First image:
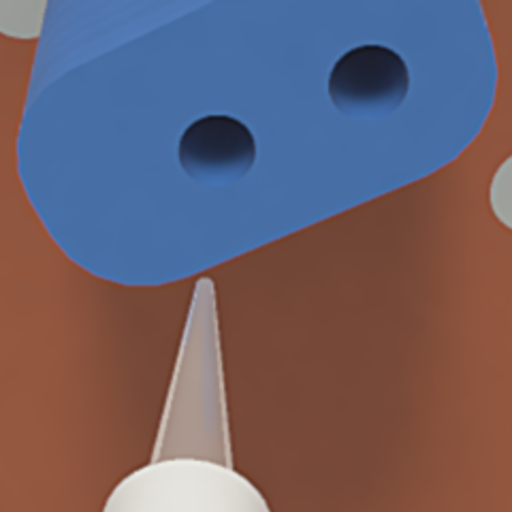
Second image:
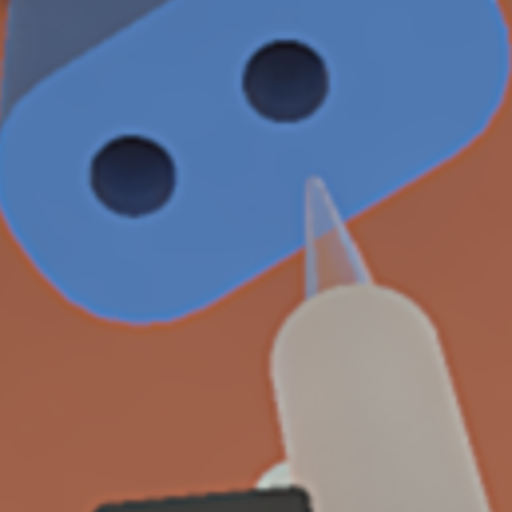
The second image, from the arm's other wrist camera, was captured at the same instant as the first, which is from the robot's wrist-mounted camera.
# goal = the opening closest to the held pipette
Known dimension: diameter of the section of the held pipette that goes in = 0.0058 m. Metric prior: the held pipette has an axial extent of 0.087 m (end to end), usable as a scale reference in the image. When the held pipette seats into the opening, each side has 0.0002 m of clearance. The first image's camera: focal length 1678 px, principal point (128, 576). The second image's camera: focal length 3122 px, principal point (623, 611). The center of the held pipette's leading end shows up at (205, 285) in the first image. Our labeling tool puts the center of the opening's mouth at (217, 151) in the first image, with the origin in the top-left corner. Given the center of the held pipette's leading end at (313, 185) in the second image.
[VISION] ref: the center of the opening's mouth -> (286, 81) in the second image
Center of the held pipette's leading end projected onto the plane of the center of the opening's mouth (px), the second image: (296, 84)
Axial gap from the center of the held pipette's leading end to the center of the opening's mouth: 21.4 mm
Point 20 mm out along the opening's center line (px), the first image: (215, 278)

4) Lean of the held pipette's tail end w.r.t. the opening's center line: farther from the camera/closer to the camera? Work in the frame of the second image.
Farther

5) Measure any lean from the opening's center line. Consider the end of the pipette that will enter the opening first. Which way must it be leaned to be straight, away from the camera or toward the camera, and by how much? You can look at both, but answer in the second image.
Away from the camera, 2°
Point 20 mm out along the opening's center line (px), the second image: (301, 175)

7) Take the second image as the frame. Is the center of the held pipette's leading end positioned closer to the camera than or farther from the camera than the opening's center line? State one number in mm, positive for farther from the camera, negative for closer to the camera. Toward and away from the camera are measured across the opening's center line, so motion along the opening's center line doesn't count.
0.3

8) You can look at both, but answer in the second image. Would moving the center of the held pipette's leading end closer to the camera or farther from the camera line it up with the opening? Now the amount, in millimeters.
Closer, 0.3 mm
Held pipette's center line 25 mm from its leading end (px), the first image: (189, 493)

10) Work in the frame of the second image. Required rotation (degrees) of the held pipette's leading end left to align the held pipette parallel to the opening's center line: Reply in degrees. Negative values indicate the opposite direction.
-1
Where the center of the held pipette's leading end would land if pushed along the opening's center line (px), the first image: (207, 147)

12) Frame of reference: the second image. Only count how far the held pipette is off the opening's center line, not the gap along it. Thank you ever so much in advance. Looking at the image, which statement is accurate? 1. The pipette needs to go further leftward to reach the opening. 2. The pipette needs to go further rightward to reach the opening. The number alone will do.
1

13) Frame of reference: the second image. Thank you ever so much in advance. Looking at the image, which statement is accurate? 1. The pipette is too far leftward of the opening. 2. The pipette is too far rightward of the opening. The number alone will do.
2
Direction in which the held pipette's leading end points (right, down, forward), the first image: [0.07, -0.63, 0.77]
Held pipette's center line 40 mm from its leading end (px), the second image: (377, 449)
